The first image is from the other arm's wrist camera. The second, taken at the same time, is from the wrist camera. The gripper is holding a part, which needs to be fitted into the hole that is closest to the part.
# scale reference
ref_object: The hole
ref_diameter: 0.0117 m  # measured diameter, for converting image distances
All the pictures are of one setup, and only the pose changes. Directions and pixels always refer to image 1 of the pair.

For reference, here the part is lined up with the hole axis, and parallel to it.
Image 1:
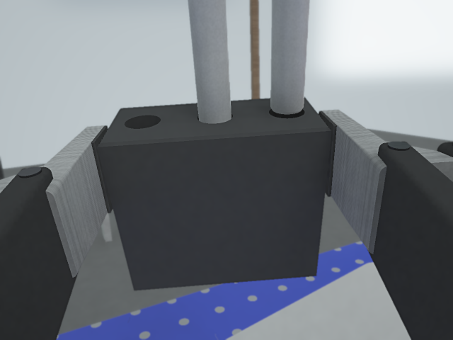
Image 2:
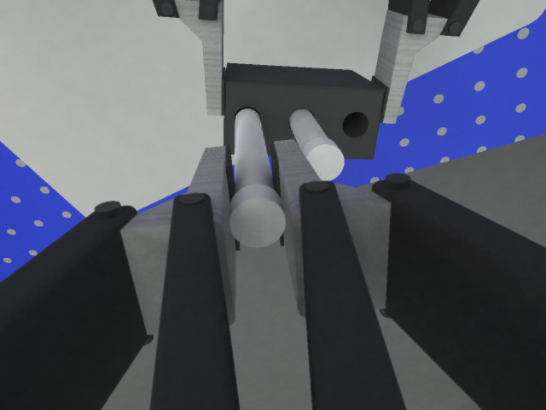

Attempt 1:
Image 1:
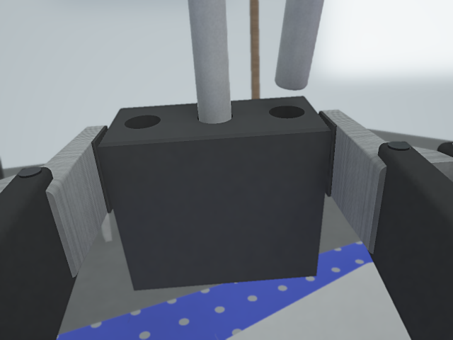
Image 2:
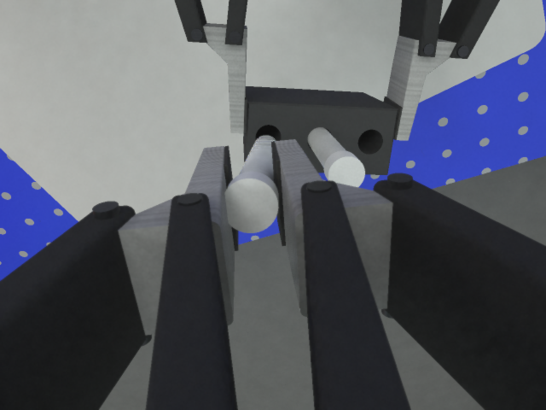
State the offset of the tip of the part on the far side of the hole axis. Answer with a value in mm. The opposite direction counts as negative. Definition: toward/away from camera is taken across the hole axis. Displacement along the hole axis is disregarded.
2.6
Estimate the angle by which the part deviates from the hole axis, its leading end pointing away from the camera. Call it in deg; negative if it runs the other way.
4.3
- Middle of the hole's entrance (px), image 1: x=286, y=111
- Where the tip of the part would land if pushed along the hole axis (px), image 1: x=289, y=109
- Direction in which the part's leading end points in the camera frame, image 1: [-0.06, 0.82, 0.57]

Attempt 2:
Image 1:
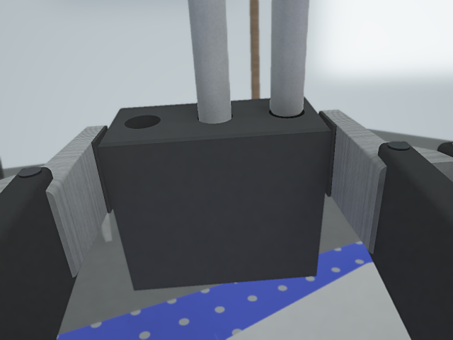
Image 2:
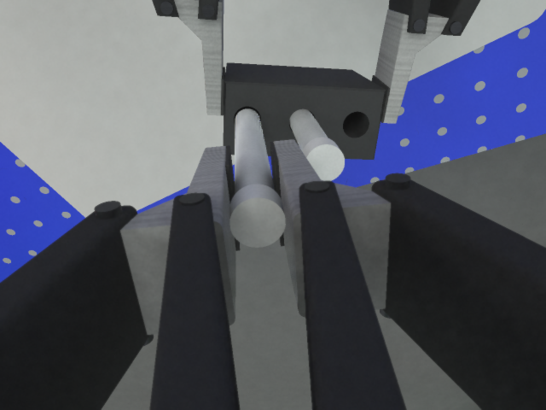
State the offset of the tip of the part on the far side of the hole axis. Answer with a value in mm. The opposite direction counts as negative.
0.2
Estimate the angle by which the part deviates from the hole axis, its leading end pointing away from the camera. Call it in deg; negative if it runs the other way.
0.0
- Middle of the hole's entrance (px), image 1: x=286, y=111
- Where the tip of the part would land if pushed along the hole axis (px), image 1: x=286, y=111
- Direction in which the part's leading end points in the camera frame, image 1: [0.05, 0.87, 0.50]

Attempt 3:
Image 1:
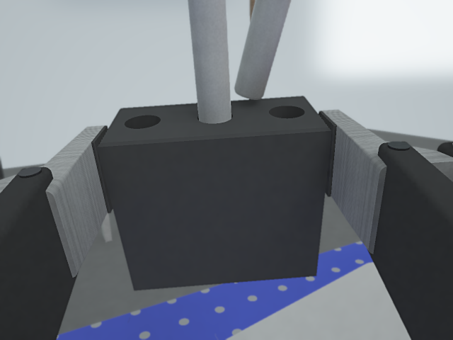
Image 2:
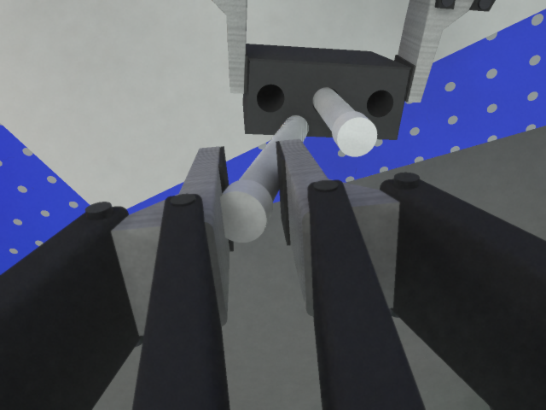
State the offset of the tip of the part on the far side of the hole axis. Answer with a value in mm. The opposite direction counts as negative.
9.1
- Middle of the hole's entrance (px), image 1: x=286, y=111
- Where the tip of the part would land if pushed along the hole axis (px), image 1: x=248, y=103
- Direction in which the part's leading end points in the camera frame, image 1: [-0.22, 0.84, 0.50]

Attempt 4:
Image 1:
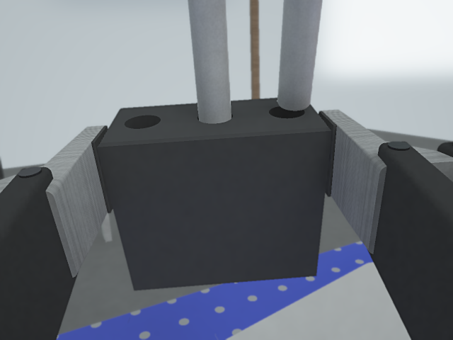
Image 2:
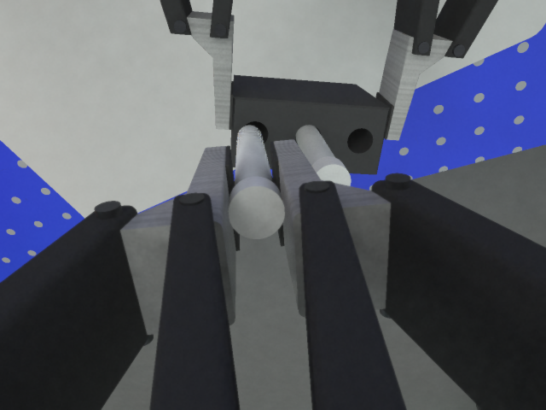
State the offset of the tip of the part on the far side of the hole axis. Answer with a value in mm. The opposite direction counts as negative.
1.2
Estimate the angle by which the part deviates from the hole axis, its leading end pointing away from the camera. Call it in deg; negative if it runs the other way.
5.5
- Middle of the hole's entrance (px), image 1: x=286, y=111
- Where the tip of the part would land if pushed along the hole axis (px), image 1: x=293, y=110
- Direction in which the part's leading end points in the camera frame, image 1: [0.03, 0.81, 0.58]

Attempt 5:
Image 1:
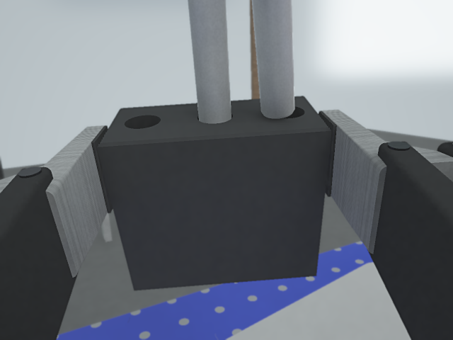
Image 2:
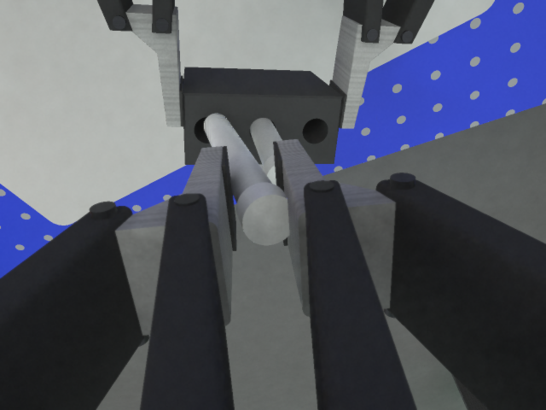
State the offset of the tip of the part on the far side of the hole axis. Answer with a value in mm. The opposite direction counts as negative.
-3.2
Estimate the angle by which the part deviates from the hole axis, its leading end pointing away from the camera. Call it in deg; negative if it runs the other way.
4.6
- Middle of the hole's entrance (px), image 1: x=286, y=111
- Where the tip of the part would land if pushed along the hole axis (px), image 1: x=277, y=115
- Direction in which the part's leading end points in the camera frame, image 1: [0.13, 0.82, 0.55]
